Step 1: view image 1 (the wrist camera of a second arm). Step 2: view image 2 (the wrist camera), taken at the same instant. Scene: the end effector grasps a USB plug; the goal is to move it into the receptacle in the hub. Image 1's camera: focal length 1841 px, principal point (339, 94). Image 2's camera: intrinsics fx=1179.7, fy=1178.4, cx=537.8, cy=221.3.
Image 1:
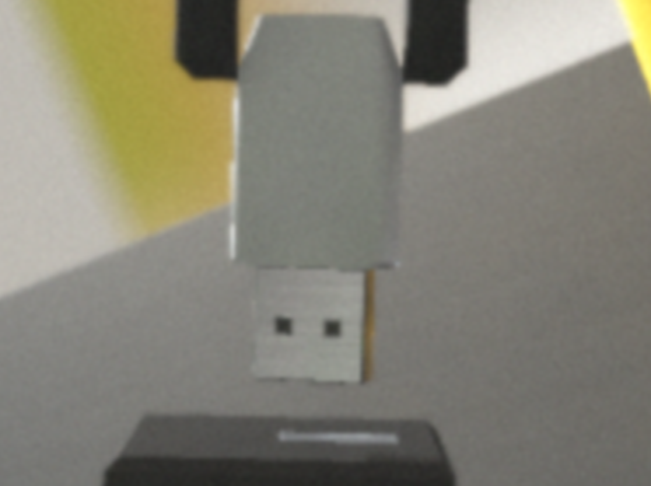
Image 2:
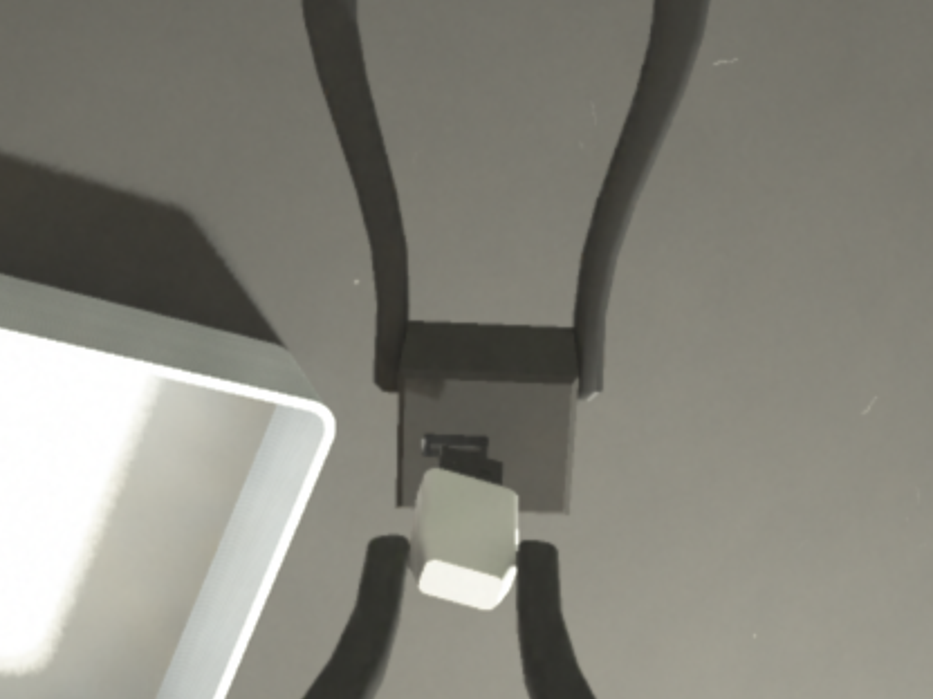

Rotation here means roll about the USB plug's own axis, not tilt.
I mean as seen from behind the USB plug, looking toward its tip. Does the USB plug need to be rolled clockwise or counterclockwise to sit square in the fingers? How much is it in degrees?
counterclockwise, 16°
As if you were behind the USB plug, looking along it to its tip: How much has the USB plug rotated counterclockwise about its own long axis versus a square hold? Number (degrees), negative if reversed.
-16
